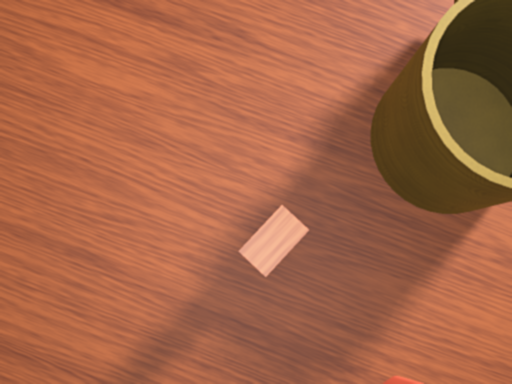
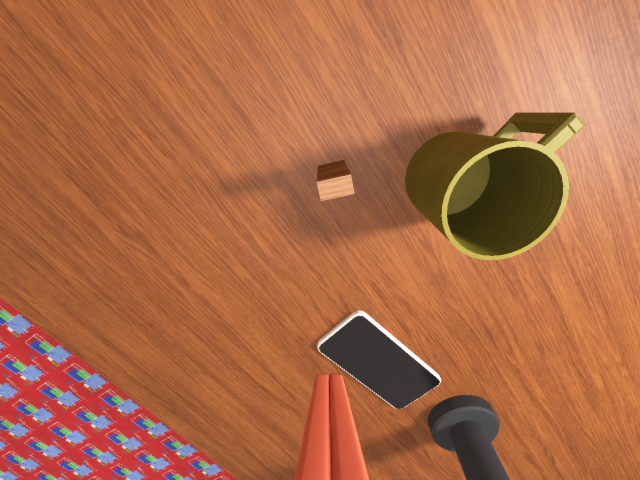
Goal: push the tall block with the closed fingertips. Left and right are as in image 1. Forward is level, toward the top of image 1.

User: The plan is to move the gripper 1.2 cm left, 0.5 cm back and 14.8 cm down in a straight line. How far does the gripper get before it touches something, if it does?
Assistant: All the way
